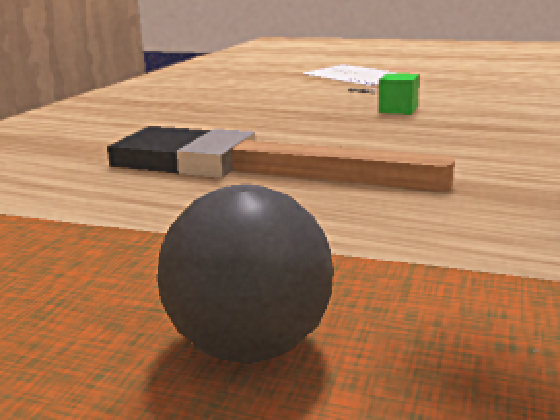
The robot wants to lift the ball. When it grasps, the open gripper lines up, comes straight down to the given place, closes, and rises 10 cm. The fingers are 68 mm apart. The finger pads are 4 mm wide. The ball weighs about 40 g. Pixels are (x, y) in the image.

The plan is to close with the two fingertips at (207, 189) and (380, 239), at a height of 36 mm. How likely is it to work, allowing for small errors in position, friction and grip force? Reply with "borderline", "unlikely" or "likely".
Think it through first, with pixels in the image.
Way in: clear.
The fingers overlap it by 5 mm from their tips.
They only catch its edge, so the first finger pushes it aside.
Answer: unlikely
